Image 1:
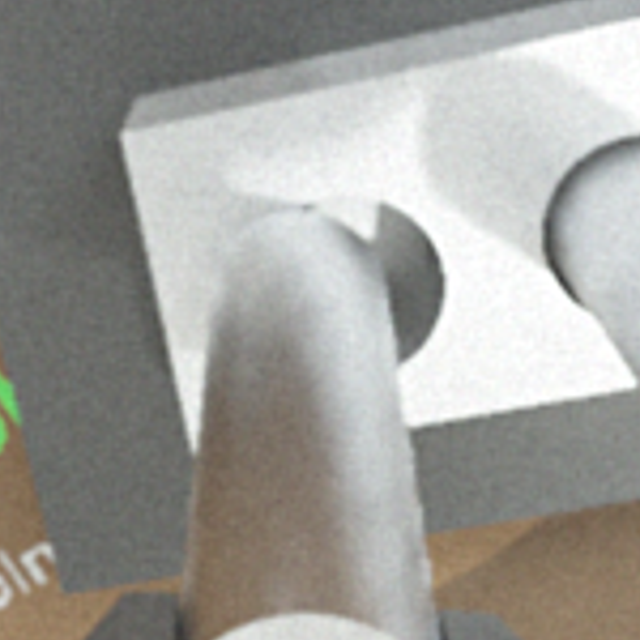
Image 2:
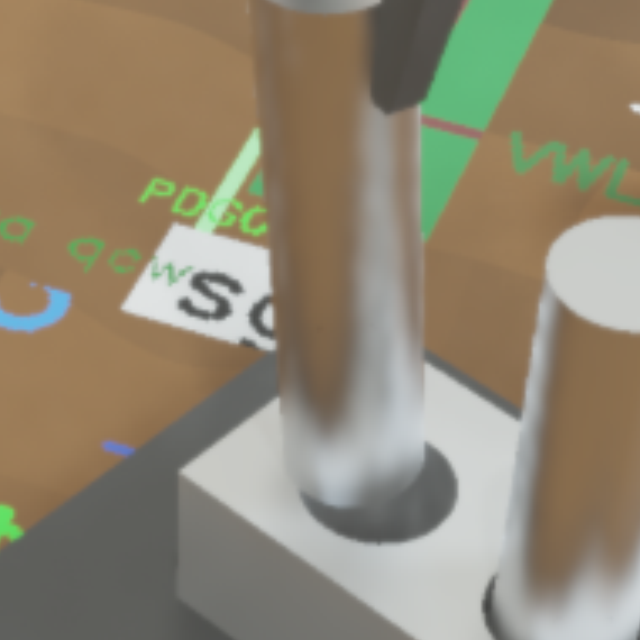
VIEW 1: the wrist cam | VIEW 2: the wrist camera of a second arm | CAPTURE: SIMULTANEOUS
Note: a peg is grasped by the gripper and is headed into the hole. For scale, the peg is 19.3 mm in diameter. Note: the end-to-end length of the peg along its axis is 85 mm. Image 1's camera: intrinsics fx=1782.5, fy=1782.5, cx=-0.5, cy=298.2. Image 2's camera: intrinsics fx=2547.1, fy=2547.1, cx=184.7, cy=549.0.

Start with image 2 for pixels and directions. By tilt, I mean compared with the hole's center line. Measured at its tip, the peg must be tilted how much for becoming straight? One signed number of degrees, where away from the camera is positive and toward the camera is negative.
-4°
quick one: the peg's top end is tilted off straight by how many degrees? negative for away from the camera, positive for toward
+4°
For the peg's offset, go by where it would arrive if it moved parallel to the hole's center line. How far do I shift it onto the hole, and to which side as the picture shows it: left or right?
3.7 mm to the right
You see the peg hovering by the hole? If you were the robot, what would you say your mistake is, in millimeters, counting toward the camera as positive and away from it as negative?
-4.4 mm
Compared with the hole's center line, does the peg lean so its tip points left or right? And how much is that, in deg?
5° right
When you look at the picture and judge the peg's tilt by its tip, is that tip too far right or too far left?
The tip is too far right.
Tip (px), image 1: [297, 291]
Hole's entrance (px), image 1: [348, 289]
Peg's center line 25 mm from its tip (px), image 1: [299, 382]
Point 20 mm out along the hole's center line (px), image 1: [357, 340]
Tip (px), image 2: [354, 453]
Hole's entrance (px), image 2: [378, 484]
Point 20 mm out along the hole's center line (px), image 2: [388, 380]
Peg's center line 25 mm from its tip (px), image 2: [348, 327]
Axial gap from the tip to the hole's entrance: 1.2 mm
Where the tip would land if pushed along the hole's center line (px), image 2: [353, 459]
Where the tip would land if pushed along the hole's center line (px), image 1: [297, 288]
